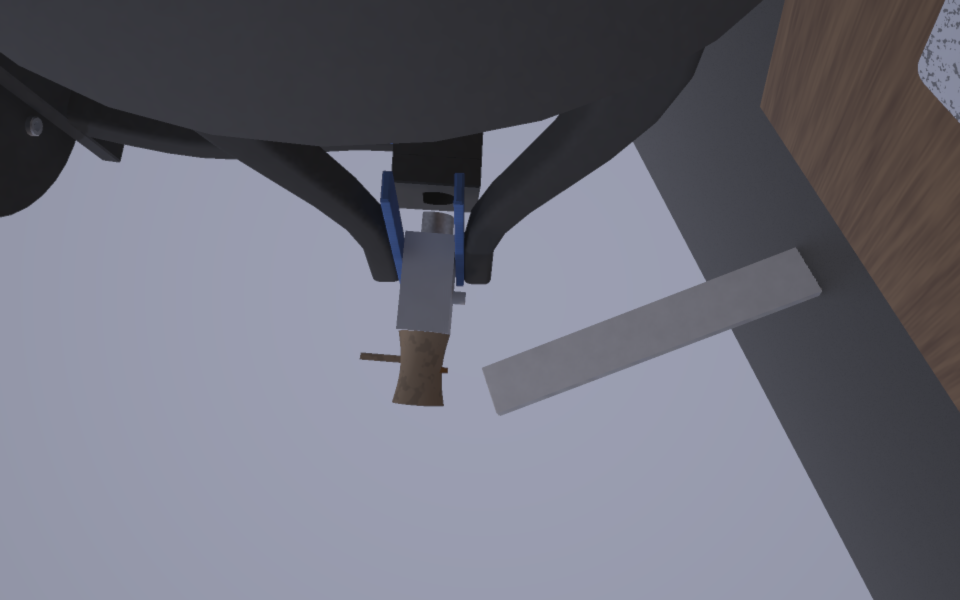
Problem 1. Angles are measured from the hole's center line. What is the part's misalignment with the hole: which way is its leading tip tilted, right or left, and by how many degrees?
Right, 2 degrees
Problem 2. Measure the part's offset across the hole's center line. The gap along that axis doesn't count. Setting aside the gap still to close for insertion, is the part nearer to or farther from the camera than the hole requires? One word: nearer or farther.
nearer
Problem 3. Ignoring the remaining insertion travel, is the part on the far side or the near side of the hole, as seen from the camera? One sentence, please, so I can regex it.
It is on the near side.
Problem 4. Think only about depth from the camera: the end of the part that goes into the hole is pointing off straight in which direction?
Toward the camera
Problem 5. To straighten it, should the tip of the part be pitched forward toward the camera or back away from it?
The tip should be pitched back away from the camera.
